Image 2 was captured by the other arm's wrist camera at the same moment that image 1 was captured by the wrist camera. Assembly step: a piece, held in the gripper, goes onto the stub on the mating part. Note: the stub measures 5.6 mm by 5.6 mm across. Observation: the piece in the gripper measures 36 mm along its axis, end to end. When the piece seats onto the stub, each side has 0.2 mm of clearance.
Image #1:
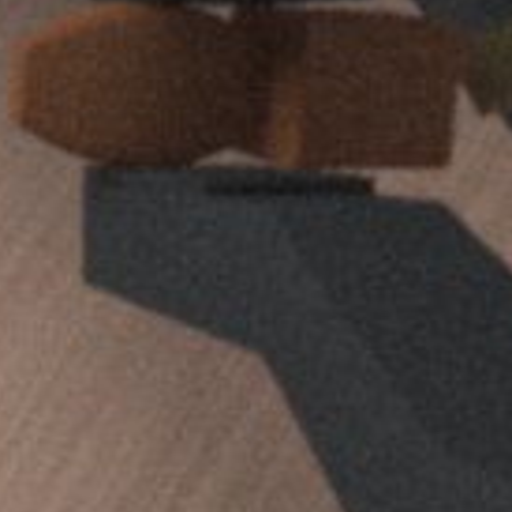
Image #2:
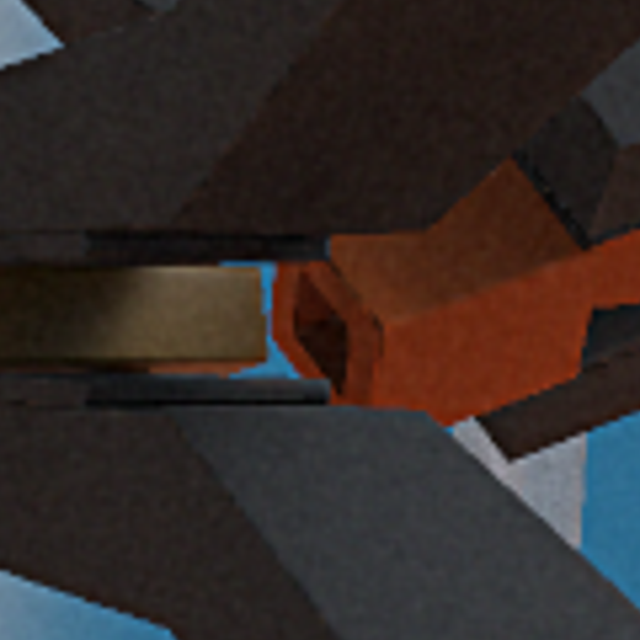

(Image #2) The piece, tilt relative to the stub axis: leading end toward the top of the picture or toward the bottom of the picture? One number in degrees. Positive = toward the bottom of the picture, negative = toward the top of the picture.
19
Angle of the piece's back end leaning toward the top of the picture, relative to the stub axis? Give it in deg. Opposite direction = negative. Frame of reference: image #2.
19
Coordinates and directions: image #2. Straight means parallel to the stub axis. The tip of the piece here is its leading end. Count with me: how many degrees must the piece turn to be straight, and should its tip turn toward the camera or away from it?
9 degrees, toward the camera.
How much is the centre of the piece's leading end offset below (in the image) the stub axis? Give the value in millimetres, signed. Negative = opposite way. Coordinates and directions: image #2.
0.6
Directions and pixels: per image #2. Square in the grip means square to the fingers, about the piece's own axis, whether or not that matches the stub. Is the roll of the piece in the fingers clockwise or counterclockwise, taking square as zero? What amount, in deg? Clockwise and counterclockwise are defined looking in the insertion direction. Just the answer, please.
7° clockwise
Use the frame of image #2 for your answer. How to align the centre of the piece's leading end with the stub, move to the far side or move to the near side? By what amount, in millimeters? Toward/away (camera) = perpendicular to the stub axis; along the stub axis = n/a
1.3 mm to the far side
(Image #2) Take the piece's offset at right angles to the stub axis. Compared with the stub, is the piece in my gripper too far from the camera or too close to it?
It's too close to the camera.
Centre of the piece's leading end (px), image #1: [416, 87]
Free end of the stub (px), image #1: [475, 77]
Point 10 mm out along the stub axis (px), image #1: [370, 115]
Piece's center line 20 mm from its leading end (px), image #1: [205, 84]
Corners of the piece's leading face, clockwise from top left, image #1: [383, 8], [466, 23], [452, 170], [370, 146]
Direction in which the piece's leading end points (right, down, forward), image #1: [0.90, 0.01, 0.44]
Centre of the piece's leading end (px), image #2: [320, 332]
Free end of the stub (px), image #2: [240, 322]
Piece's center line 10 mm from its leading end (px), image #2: [465, 278]
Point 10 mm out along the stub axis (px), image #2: [382, 322]
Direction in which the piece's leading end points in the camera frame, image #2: [-0.91, 0.32, -0.28]
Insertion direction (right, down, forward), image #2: [-0.90, 0.00, -0.43]
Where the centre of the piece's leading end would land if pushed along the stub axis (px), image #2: [251, 332]
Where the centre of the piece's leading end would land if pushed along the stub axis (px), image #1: [466, 70]
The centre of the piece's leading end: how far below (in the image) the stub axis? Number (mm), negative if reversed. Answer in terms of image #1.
-0.8
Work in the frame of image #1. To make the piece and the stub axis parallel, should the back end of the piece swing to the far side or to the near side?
Far side
